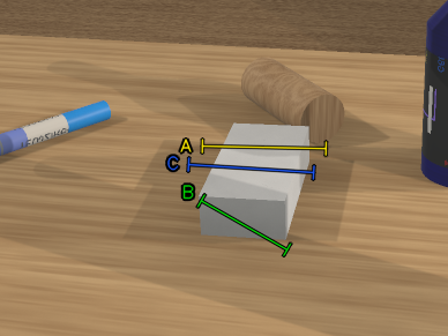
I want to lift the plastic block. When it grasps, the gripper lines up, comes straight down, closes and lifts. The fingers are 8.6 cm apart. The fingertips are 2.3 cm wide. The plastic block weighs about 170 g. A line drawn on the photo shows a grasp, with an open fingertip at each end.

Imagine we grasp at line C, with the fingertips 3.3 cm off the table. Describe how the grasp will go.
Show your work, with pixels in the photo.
Open fingertips: (188, 164) and (313, 172)
Way in: clear.
Between the pads: nothing. They close 0.4 cm short of it.
Answer: The fingers miss it, and close on air.
